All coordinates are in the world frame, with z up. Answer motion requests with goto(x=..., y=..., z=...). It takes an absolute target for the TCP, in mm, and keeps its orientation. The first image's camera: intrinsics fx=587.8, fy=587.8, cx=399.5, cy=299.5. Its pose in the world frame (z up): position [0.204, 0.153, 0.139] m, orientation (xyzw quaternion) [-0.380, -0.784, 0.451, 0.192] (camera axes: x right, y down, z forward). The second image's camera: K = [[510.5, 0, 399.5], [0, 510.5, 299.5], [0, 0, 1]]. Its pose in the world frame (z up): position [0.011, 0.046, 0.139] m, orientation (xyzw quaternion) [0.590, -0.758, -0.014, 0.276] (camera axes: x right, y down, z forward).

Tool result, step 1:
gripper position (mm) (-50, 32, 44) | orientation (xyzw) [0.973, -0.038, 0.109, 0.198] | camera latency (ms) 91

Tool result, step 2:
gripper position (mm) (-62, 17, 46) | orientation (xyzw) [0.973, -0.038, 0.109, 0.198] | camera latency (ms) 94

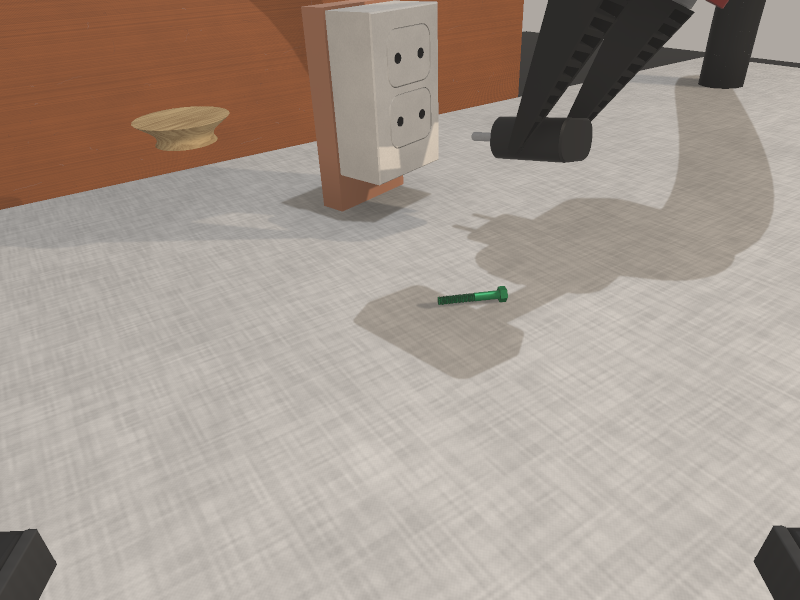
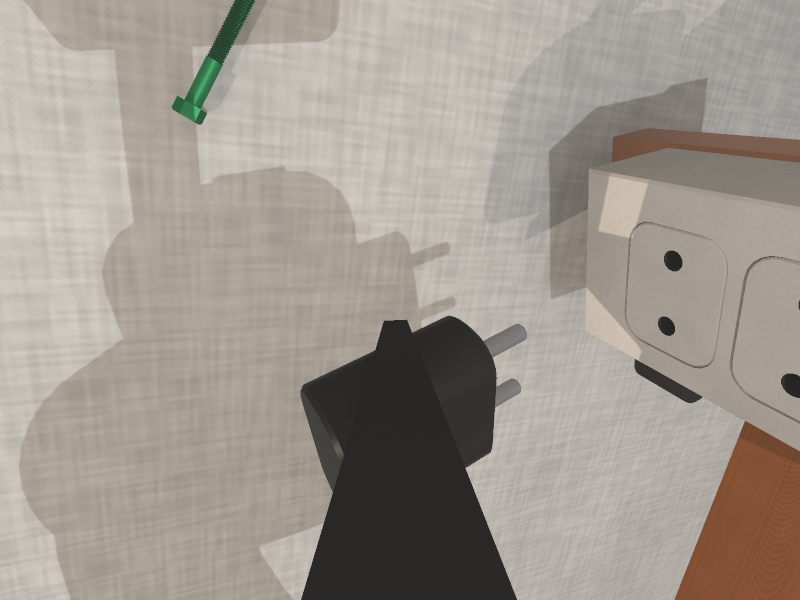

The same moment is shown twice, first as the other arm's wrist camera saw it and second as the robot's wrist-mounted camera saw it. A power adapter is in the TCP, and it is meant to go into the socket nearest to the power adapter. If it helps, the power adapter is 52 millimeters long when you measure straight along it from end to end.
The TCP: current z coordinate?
46 mm
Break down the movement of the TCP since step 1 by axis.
(-12, -15, 2)
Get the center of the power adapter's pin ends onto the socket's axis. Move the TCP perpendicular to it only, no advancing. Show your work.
Now at (-62, 17, 46)
Move by (6, 0, 5)
x: -62 + 6 = -56
y: 17 + 0 = 17
z: 46 + 5 = 51
Answer: goto(x=-56, y=17, z=51)
